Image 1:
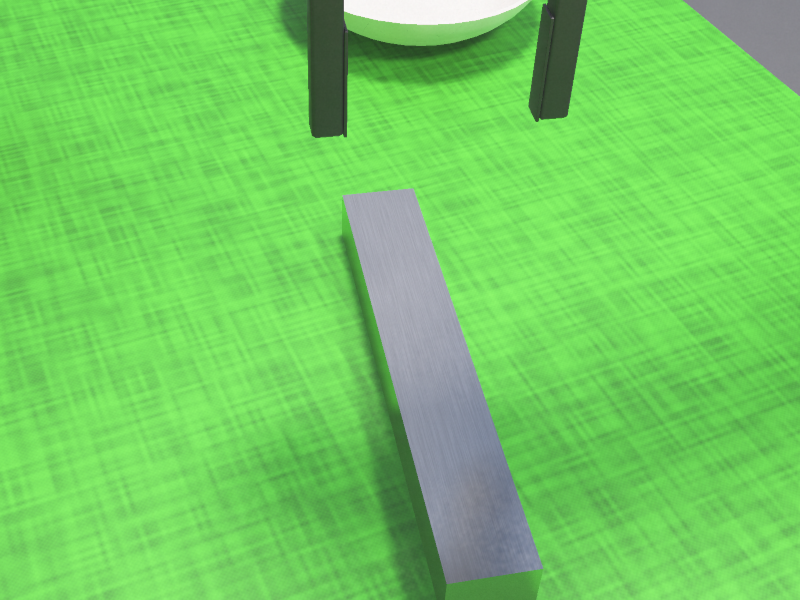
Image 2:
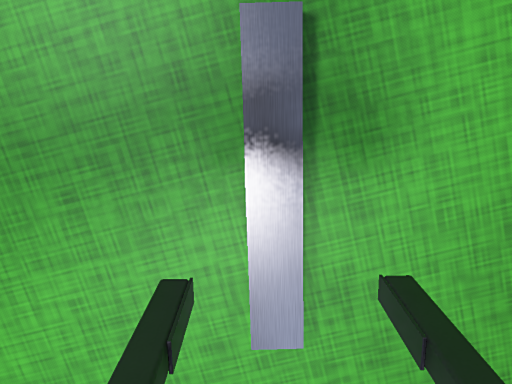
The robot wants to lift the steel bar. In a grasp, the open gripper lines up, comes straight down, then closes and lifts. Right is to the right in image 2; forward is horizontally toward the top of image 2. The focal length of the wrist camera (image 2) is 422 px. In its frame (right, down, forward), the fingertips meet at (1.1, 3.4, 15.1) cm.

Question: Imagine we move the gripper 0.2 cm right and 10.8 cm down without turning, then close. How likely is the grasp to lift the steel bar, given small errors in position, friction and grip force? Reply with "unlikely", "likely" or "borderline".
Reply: borderline

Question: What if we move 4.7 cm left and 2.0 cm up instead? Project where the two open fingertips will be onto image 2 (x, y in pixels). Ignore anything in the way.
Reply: (32, 318) and (244, 315)
